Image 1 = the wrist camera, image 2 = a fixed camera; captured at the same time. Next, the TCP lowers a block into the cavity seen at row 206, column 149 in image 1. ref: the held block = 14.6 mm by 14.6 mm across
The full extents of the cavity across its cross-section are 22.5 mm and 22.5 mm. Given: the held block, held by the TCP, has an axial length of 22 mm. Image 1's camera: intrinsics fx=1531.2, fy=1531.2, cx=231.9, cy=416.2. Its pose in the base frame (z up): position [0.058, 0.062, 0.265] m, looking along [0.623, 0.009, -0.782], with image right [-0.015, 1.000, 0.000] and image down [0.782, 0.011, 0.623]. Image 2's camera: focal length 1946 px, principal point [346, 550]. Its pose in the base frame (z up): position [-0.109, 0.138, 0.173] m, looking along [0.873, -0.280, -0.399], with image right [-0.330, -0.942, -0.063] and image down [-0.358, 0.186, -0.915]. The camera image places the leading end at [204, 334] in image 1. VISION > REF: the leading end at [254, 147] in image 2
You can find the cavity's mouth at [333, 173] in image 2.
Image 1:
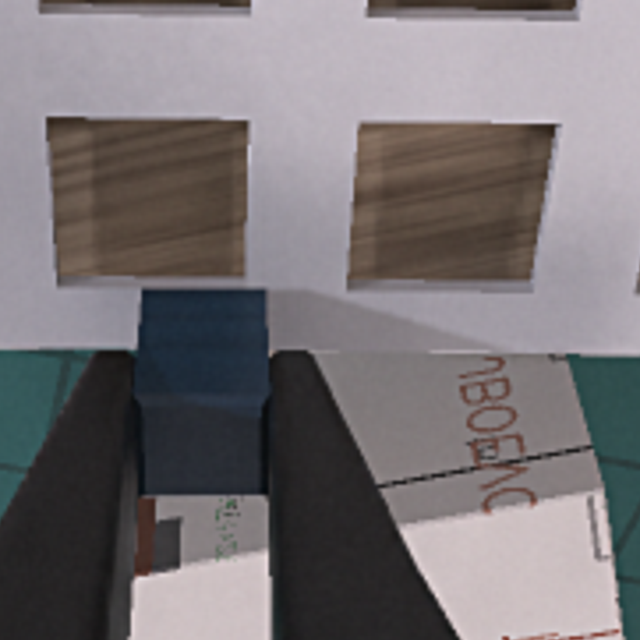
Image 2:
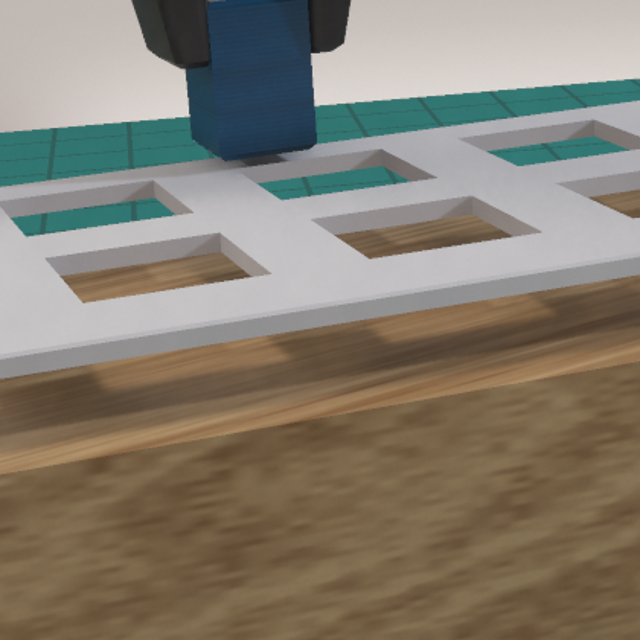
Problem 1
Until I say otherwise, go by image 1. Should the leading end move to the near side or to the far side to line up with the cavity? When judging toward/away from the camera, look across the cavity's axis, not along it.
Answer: near side
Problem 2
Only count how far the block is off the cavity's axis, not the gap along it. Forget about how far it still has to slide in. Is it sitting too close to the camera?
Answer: No
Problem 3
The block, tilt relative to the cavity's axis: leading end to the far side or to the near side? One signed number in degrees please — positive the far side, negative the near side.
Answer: 0
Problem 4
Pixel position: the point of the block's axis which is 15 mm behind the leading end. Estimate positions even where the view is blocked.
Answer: [203, 411]
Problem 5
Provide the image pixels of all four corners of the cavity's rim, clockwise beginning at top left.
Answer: [45, 117], [249, 119], [245, 289], [56, 287]
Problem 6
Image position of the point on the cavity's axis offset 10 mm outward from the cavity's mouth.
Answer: [145, 254]
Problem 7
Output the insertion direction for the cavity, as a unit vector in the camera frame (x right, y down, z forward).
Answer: [0.00, -0.62, 0.78]
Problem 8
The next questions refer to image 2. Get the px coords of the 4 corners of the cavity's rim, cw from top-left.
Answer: [234, 168], [381, 148], [437, 178], [281, 200]
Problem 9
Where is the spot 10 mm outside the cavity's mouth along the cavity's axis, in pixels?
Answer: [328, 101]
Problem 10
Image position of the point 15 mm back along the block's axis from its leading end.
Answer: [245, 43]
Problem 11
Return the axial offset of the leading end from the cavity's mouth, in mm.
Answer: 1.4
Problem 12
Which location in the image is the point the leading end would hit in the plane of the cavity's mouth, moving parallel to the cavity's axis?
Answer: [254, 157]
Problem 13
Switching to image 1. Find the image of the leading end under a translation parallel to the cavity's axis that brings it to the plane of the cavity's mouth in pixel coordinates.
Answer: [205, 327]
